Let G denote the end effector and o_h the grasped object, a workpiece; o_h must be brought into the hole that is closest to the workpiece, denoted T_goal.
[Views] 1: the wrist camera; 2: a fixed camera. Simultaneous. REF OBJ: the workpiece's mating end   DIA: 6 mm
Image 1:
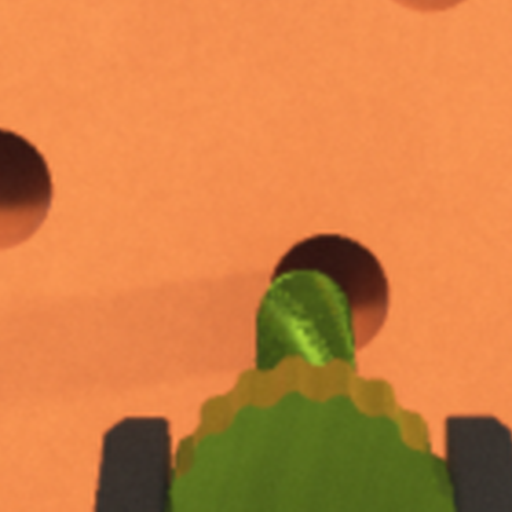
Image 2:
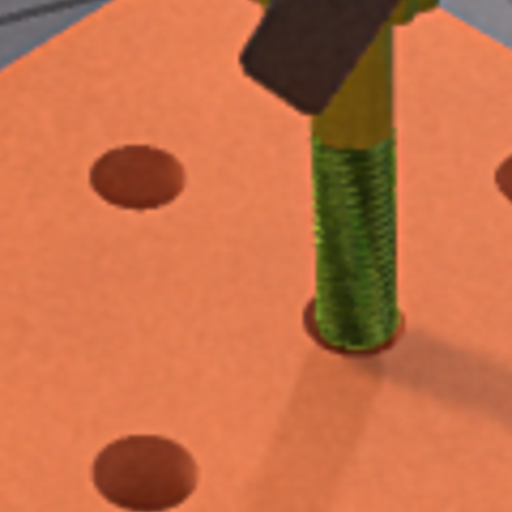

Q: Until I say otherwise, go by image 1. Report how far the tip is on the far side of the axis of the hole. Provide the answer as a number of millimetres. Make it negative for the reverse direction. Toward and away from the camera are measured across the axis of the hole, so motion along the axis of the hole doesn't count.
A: 1
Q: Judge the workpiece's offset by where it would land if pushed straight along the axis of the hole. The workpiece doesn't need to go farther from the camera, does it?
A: No, it doesn't.
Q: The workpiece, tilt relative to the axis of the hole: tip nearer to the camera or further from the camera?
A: Further
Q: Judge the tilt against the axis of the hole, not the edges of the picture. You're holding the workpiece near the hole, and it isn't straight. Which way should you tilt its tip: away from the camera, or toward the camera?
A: toward
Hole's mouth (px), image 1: (329, 295)
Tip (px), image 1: (304, 318)
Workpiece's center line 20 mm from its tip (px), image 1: (307, 429)
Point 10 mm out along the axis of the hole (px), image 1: (332, 363)
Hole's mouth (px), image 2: (353, 320)
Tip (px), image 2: (357, 324)
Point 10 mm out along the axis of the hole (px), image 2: (364, 220)
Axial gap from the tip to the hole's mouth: 1 mm
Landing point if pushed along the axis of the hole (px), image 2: (355, 337)
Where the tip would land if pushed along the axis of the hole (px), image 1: (304, 310)
